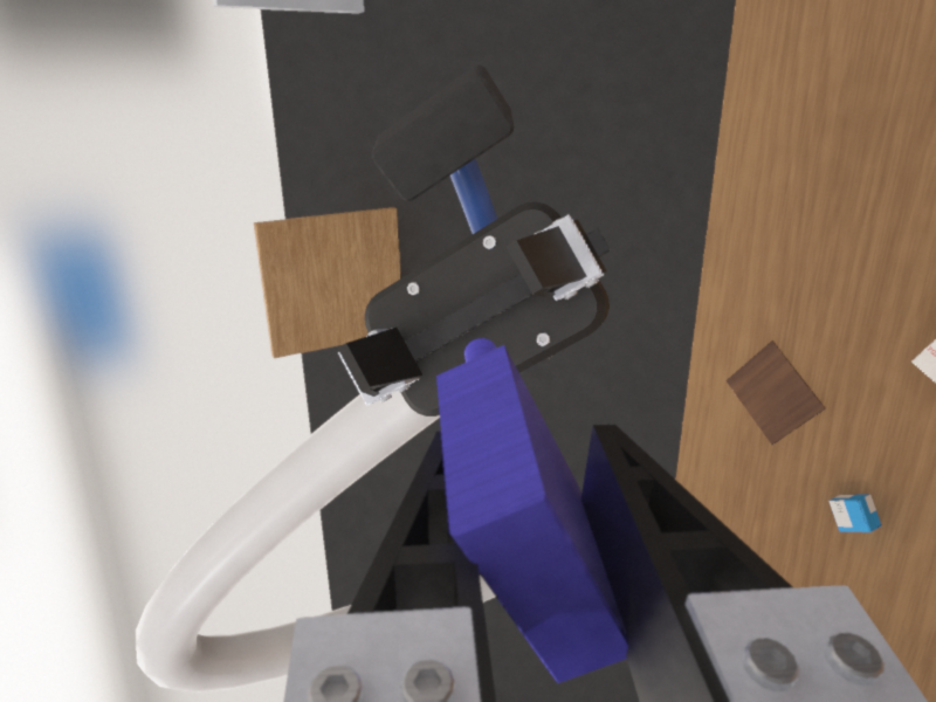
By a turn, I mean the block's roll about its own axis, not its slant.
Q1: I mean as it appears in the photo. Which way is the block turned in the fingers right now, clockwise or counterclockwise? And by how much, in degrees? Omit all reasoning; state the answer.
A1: counterclockwise, 26.7 deg
